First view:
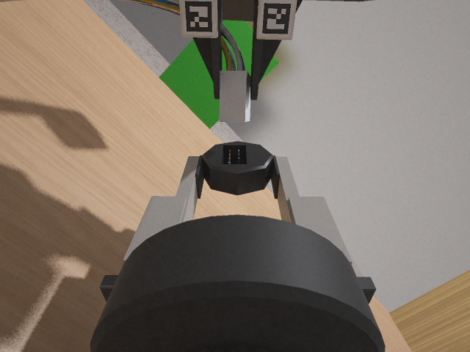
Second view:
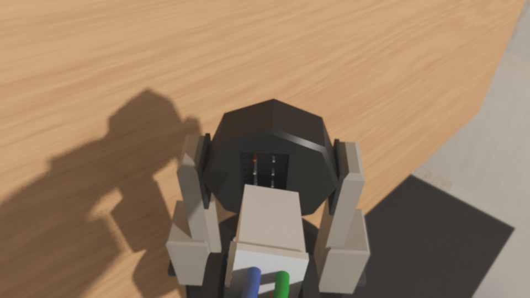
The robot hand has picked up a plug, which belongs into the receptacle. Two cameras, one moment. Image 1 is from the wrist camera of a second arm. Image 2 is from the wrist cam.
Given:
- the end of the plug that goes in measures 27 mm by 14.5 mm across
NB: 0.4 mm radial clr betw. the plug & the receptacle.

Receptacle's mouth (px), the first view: [234, 154]
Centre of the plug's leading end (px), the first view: [235, 121]
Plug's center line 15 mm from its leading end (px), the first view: [236, 95]
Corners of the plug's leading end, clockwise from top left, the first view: [219, 121], [227, 120], [249, 121], [245, 122]
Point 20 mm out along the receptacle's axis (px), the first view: [234, 123]
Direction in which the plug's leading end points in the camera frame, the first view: [-0.03, 0.97, 0.22]
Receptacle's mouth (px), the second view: [263, 183]
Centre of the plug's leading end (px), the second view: [263, 227]
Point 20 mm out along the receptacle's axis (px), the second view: [260, 234]
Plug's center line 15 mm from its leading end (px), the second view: [262, 265]
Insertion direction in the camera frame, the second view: [0.05, -0.68, 0.73]
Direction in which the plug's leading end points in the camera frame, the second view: [0.01, -0.44, 0.90]
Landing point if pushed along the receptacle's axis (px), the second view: [266, 176]
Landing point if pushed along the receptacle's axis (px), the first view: [235, 151]
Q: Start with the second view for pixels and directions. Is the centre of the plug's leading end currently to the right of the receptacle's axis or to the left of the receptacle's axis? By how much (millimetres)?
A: 1 mm right
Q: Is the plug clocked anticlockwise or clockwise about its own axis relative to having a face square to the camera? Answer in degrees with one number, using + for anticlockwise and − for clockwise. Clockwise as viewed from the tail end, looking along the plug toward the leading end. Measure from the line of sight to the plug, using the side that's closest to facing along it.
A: -8
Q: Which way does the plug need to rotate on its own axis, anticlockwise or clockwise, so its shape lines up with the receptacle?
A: Anticlockwise
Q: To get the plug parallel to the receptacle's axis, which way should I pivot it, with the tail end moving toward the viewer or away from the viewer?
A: Away
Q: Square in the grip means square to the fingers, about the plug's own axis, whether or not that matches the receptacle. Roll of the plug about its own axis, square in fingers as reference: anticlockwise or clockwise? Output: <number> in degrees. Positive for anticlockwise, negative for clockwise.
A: -8
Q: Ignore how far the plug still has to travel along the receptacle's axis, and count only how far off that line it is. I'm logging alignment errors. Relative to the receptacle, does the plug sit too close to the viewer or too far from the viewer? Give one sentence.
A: It sits too close to the viewer.
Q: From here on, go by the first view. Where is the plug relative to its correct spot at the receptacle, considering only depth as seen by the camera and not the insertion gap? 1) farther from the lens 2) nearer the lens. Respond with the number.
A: 1
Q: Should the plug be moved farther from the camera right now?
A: No
